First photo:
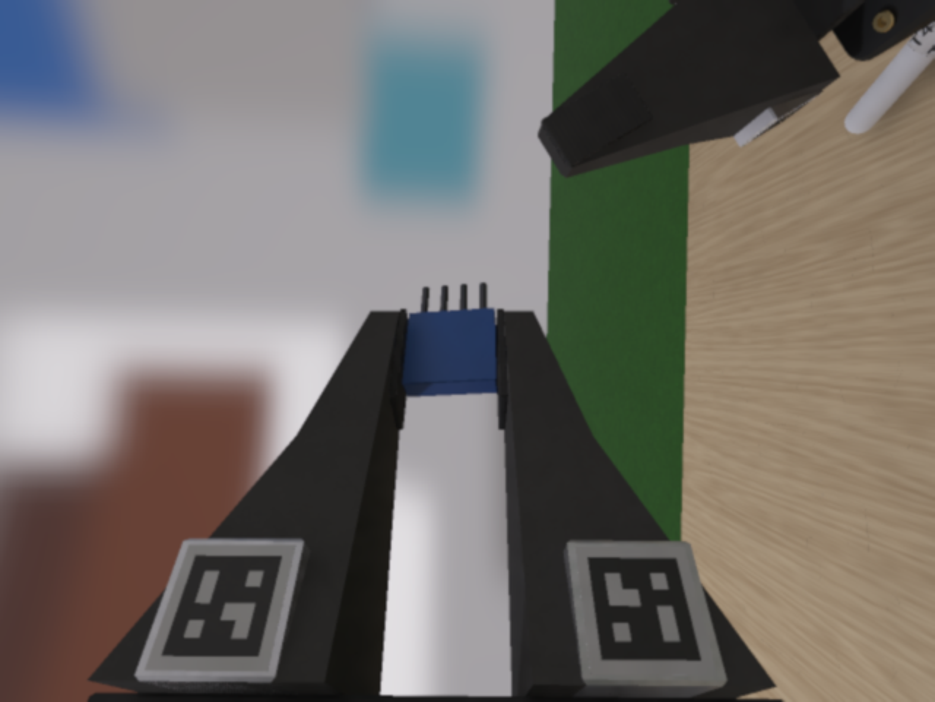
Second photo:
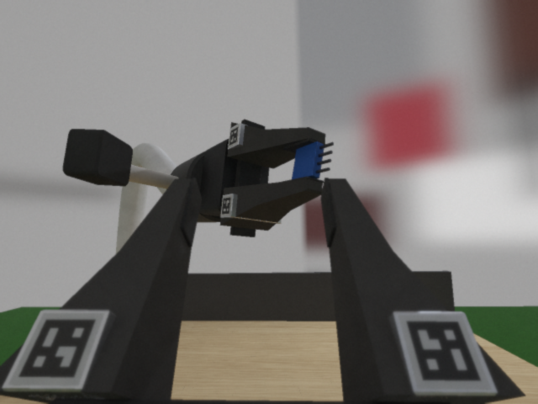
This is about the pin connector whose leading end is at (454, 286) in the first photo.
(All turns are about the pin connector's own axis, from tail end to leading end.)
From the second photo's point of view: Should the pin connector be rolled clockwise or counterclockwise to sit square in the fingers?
Counterclockwise
